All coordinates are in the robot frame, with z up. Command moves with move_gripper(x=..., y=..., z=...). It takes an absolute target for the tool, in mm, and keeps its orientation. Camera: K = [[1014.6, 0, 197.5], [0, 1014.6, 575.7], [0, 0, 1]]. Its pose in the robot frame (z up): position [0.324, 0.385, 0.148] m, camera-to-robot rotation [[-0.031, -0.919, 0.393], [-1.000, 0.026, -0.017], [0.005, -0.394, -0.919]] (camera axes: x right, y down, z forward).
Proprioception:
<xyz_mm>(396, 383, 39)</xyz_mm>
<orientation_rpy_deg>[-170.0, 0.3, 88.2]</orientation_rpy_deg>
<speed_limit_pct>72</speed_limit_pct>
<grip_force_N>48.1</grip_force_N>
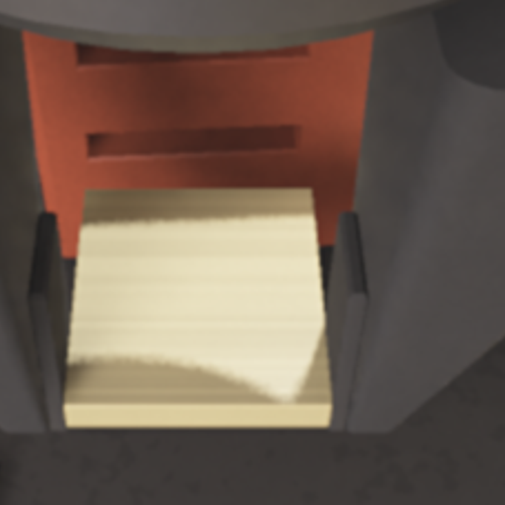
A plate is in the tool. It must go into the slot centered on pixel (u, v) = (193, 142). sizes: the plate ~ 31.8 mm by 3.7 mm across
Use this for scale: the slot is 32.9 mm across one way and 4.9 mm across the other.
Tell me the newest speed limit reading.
72%
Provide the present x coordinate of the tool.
396 mm
